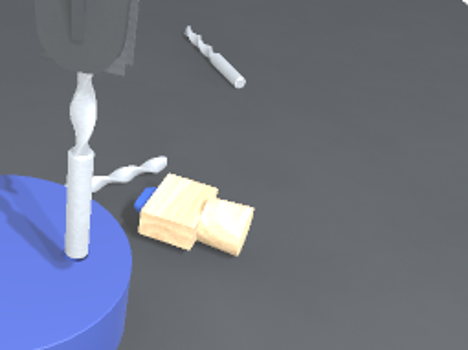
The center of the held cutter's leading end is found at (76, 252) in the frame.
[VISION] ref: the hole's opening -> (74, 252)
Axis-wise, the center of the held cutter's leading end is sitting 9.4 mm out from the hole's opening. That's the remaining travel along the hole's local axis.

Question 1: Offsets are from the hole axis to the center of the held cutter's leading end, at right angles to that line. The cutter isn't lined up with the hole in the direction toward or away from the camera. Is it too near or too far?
Too near

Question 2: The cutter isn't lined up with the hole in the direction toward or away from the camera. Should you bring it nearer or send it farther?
Farther

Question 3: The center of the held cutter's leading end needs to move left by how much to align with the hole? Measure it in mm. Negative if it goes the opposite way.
0.6

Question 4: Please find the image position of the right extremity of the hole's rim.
(87, 253)

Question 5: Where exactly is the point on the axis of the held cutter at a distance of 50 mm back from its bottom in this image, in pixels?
(83, 112)

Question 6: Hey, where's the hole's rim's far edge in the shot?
(74, 244)

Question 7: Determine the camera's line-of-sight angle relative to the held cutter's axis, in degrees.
49.5°

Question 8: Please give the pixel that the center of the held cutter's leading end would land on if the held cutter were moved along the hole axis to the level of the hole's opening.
(75, 274)

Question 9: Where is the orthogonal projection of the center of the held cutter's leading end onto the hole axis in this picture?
(75, 231)
